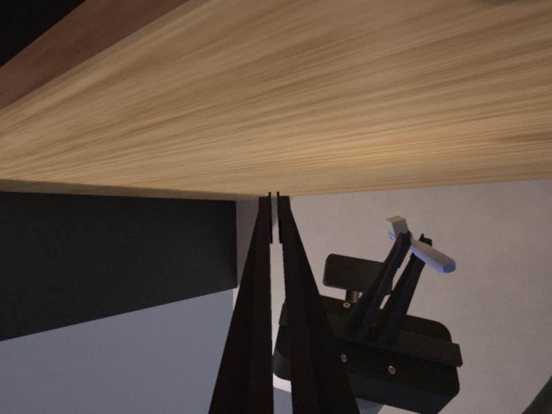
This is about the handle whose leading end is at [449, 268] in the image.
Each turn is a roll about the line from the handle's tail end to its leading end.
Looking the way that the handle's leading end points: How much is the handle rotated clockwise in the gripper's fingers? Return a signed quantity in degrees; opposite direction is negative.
29
